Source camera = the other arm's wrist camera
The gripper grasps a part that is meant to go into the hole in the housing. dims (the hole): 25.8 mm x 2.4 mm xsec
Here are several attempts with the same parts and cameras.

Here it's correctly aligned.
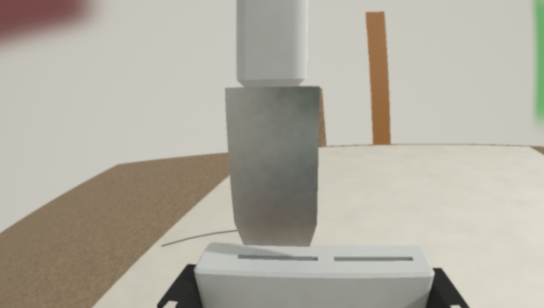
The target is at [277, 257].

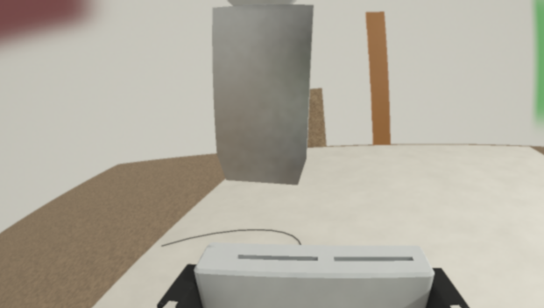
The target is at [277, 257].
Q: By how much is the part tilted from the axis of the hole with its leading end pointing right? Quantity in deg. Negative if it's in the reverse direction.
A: -1

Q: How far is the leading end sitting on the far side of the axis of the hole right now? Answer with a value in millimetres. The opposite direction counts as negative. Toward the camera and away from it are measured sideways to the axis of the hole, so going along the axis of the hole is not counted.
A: 0

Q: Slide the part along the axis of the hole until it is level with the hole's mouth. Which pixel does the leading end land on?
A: [266, 259]

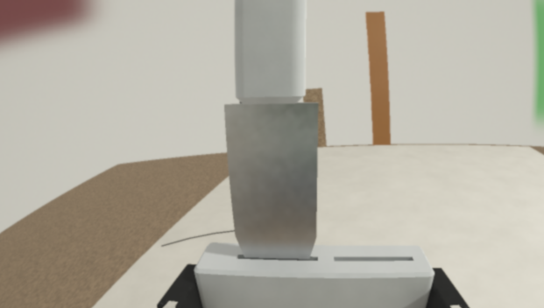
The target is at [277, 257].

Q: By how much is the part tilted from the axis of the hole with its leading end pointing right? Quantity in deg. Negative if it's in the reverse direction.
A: 0

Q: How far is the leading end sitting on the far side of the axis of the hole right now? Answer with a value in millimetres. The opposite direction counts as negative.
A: 0

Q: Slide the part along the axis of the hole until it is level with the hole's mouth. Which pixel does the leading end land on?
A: [276, 258]

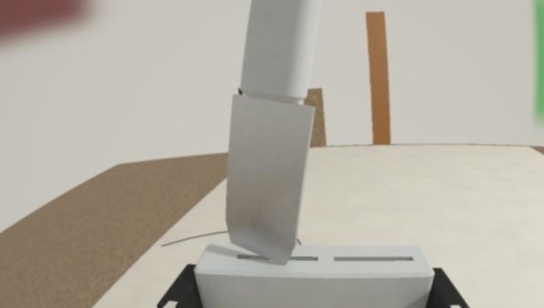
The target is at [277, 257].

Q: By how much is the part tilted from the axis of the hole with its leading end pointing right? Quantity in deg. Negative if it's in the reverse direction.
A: -7

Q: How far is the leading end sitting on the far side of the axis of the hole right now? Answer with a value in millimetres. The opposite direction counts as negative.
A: 1

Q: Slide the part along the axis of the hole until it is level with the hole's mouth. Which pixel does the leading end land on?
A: [257, 257]

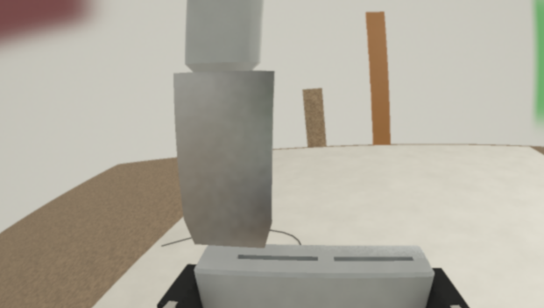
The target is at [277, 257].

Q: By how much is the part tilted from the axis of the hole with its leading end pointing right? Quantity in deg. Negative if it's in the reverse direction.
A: -2

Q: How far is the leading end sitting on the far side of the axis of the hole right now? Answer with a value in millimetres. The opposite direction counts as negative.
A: -6

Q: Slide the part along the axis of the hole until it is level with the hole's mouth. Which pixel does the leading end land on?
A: [232, 272]

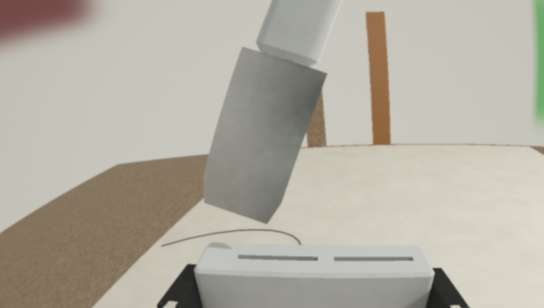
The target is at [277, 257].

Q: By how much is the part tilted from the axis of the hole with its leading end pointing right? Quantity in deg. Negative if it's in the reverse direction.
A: -19

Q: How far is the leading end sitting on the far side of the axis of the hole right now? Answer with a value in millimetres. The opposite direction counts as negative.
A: 4

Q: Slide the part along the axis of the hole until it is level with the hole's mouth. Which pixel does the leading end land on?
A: [239, 253]

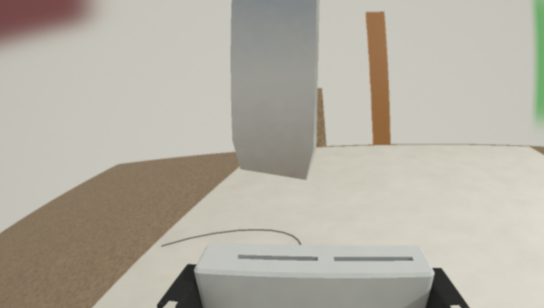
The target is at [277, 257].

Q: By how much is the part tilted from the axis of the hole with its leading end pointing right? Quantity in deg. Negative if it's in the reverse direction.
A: 0

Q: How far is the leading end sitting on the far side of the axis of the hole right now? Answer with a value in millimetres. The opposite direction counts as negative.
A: -6

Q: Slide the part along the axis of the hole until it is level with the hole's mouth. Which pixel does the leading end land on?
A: [276, 269]

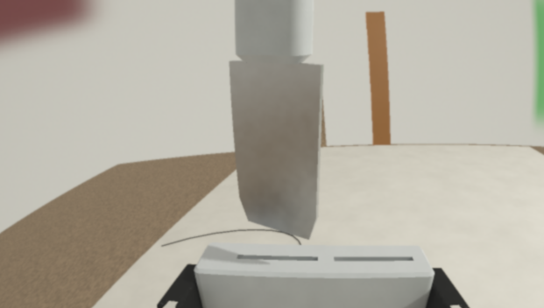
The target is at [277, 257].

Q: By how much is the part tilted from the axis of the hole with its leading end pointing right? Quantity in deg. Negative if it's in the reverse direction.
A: 0

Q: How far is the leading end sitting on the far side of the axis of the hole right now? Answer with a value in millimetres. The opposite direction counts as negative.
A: -2

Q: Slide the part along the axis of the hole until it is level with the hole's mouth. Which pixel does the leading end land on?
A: [279, 261]
